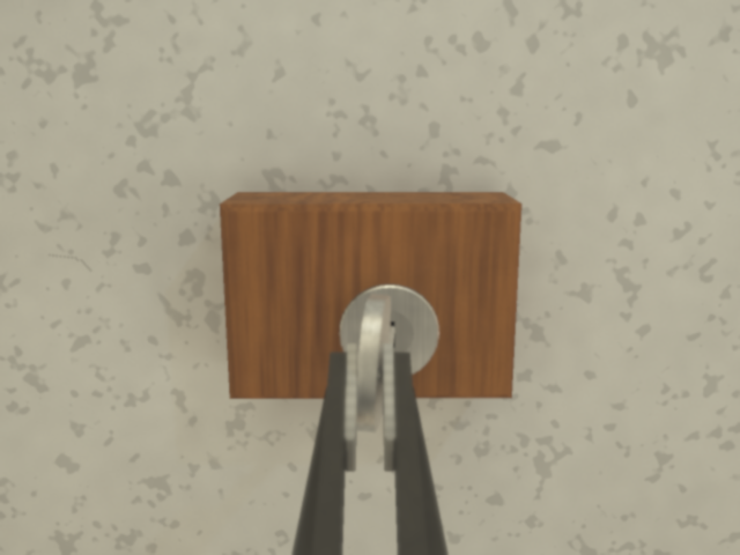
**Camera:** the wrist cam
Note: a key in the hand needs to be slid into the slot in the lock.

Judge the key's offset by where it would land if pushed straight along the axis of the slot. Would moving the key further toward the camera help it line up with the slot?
No
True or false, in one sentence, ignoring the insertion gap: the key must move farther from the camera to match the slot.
True, it must move farther from the camera.
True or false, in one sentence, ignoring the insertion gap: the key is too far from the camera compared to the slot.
False, it is not too far from the camera.
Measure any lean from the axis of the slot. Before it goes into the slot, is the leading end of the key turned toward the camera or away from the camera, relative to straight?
away
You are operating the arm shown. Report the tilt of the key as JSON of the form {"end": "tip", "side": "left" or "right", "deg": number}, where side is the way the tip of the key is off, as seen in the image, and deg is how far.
{"end": "tip", "side": "right", "deg": 6}
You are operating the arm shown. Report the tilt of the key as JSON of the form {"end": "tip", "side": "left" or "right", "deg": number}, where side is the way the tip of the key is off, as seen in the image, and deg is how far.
{"end": "tip", "side": "right", "deg": 6}
